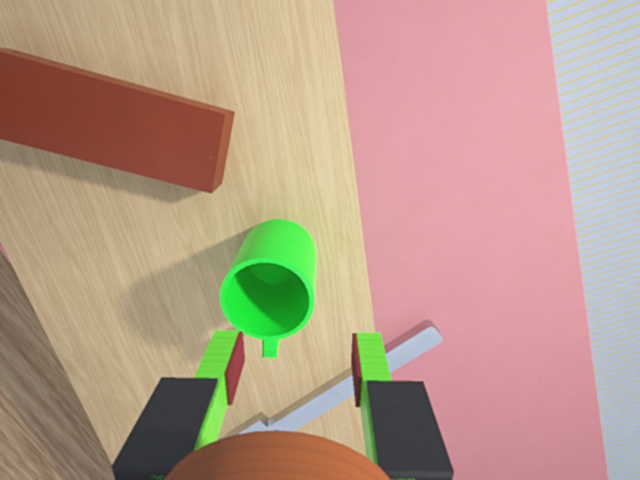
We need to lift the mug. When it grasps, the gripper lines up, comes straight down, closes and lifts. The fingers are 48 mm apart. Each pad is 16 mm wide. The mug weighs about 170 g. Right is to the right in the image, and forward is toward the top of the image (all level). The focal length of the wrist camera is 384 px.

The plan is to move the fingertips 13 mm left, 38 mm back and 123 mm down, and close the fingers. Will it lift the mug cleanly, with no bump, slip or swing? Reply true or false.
true

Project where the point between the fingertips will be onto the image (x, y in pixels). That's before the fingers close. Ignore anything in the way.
(292, 287)

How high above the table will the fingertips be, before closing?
57 mm
